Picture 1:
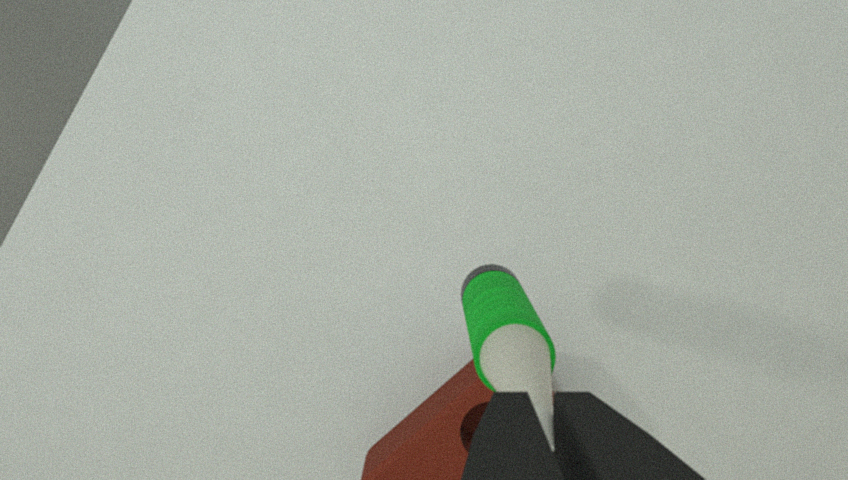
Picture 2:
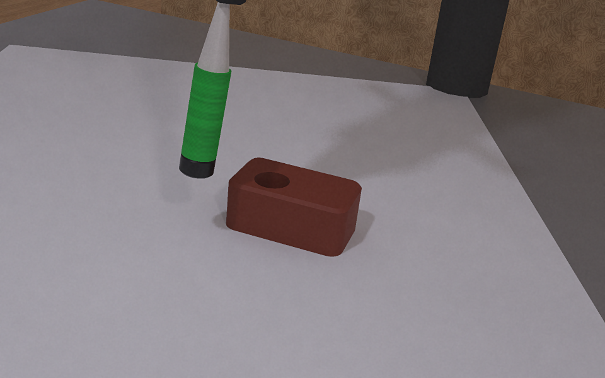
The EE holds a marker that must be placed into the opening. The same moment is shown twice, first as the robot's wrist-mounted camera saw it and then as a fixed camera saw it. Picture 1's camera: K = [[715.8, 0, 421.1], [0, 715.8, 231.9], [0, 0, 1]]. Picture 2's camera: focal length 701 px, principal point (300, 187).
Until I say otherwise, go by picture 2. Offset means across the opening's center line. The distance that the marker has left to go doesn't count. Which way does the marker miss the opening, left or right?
left
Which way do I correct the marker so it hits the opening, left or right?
right
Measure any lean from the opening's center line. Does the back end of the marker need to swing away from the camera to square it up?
No
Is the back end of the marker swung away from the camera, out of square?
Yes
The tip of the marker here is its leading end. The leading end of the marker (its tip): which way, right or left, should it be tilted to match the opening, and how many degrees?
Right, 6°
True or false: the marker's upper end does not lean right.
false
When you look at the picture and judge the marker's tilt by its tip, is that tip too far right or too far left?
The tip is too far left.
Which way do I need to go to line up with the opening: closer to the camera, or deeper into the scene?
Deeper into the scene.
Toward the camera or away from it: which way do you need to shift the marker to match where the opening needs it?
Away
